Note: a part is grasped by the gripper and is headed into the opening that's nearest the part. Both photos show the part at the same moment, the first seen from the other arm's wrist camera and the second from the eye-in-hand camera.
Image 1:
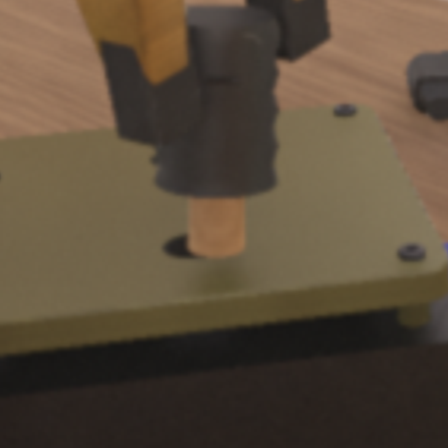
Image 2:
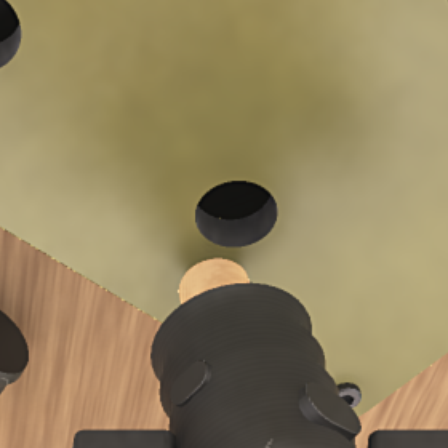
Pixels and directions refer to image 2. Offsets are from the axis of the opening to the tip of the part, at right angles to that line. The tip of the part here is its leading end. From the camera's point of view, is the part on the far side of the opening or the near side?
The far side

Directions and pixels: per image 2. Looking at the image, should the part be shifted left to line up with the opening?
No

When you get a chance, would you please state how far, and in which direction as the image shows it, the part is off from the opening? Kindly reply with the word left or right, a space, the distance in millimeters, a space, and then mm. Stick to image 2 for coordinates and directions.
left 3.6 mm

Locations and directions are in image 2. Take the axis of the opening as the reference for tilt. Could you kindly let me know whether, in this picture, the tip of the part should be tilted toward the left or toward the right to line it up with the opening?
The tip should be tilted toward the right.

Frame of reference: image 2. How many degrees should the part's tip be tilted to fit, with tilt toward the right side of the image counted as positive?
7°
